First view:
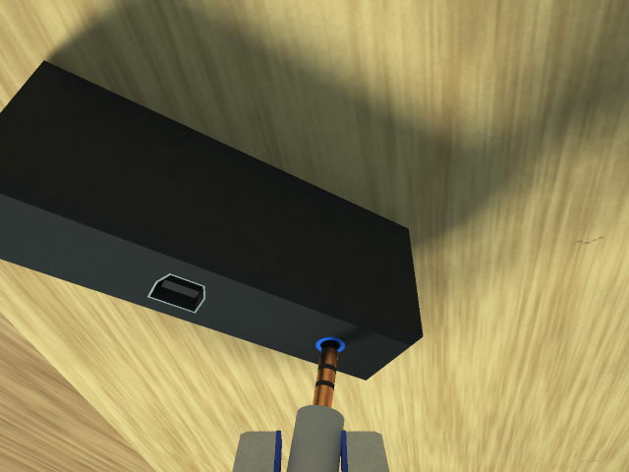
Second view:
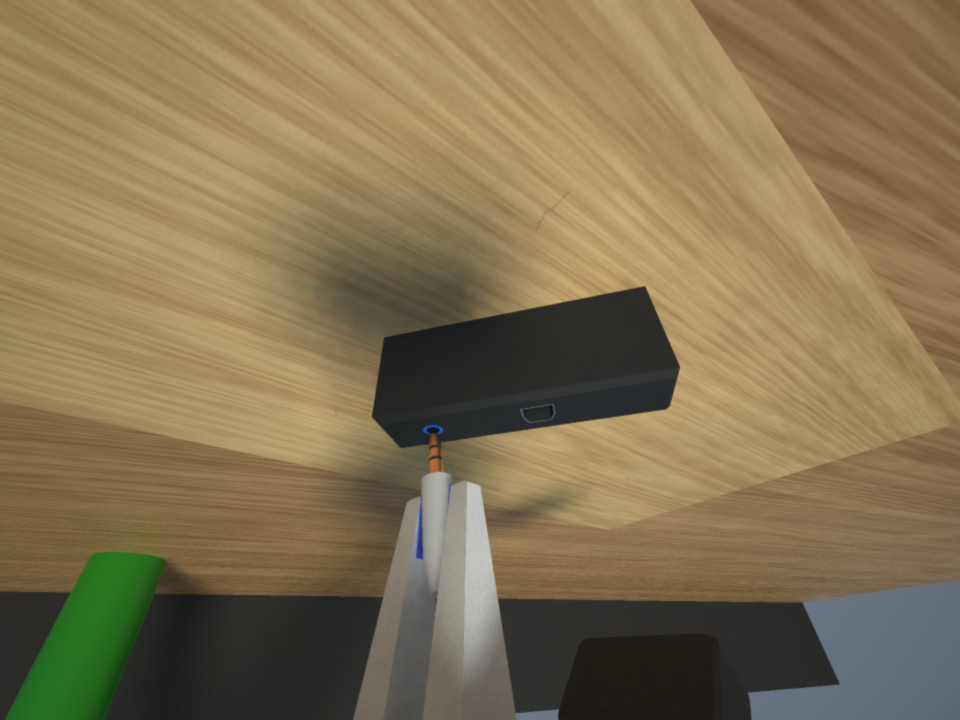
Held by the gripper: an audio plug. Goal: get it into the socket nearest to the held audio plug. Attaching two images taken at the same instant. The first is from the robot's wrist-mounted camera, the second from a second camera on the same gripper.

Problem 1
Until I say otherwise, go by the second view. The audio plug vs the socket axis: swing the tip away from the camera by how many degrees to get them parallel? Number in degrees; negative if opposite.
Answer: -4

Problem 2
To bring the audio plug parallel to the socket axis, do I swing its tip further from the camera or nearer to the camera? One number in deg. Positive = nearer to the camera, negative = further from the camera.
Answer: 4

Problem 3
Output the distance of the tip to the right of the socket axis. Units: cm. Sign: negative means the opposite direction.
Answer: 0.05

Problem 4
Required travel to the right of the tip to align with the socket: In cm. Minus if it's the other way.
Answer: -0.05

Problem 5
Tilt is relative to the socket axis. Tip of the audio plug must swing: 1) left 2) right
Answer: 2

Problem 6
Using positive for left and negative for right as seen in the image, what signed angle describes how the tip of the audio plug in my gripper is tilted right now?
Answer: 5°
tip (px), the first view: (330, 349)
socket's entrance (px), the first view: (330, 345)
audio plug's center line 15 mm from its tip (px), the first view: (319, 422)
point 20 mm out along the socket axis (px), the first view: (329, 445)
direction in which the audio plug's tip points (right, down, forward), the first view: [0.14, -0.69, 0.71]
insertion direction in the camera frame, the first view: [0.03, -0.71, 0.70]
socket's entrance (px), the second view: (433, 430)
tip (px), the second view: (434, 434)
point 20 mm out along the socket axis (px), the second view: (430, 497)
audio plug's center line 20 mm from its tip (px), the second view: (438, 500)
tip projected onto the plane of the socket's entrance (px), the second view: (434, 430)
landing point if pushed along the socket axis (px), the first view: (330, 343)
